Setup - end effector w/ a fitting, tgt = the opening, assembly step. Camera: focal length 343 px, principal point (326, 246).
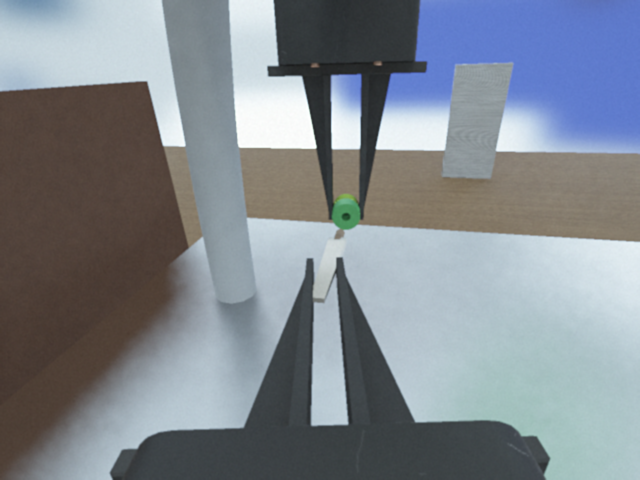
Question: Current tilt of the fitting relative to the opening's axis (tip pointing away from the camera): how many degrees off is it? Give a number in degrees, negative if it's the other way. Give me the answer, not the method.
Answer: 0
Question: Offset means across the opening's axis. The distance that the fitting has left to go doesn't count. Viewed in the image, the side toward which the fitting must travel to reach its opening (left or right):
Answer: Right
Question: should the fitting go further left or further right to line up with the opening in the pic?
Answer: further right
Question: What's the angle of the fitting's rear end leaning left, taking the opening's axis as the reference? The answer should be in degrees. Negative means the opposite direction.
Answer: 7
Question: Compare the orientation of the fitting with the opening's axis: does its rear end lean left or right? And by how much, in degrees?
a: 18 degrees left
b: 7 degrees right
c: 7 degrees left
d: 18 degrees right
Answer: c
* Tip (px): (340, 232)
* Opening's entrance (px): (346, 217)
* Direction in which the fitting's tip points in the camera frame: [0.17, -0.42, 0.89]
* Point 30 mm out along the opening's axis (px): (346, 235)
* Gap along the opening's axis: 28 mm
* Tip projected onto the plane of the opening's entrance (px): (341, 215)
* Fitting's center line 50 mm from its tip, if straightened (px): (338, 276)
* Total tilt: 7 degrees
